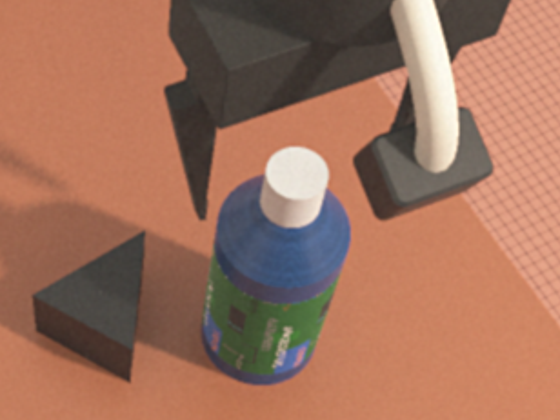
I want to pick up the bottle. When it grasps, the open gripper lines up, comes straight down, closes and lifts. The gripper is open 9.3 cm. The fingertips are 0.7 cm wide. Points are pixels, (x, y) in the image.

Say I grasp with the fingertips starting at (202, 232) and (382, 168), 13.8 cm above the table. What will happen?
It's held firmly, and lifts cleanly.
